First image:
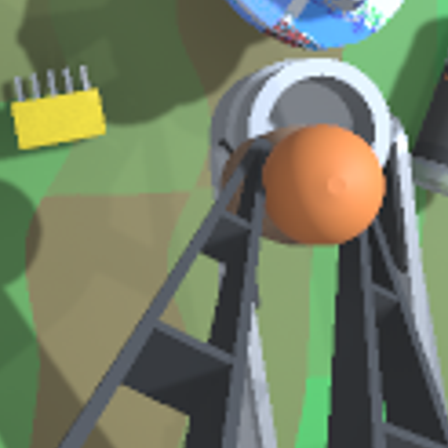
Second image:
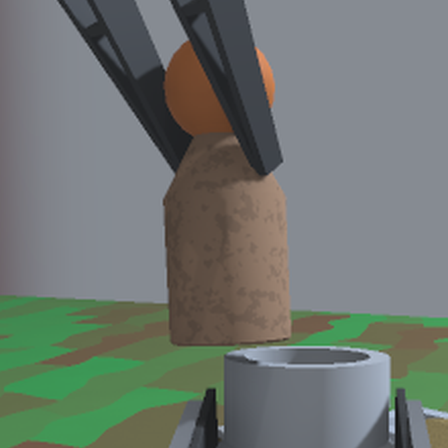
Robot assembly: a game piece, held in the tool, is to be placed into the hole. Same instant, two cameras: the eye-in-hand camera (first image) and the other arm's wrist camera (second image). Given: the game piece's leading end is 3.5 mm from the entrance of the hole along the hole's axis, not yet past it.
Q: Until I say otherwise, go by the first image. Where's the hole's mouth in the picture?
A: [321, 131]
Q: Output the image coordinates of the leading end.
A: [272, 186]
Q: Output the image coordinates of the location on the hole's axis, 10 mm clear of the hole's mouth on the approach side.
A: [336, 129]
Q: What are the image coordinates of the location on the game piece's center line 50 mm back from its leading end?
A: [331, 185]
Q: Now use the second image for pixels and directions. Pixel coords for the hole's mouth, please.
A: [307, 355]
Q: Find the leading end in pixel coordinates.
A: [231, 341]
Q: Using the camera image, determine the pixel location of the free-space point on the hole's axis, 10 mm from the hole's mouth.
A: [308, 301]
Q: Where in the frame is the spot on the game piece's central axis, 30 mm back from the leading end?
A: [223, 168]
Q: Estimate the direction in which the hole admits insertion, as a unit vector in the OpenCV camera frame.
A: [-0.01, 0.99, 0.10]
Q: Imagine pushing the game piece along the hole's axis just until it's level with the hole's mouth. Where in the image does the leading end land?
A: [231, 361]
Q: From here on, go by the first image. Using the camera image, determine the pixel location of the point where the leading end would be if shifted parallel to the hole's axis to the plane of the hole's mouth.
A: [268, 185]
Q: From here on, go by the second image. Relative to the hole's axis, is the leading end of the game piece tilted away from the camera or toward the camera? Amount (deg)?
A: Toward, 2 deg
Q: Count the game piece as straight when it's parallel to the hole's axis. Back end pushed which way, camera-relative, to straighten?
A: Toward the camera.
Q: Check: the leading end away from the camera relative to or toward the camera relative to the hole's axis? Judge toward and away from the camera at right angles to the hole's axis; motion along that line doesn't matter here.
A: Toward
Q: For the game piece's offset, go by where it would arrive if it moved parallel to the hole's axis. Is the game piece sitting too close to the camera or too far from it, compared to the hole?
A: Too close
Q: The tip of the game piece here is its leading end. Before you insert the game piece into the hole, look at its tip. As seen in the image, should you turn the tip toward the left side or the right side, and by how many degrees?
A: The left side, 3 degrees
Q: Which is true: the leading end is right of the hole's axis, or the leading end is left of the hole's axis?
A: Left
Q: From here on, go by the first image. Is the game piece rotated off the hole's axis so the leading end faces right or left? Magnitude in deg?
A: Right, 3 deg
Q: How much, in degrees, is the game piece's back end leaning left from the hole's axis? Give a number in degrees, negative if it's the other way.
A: 3
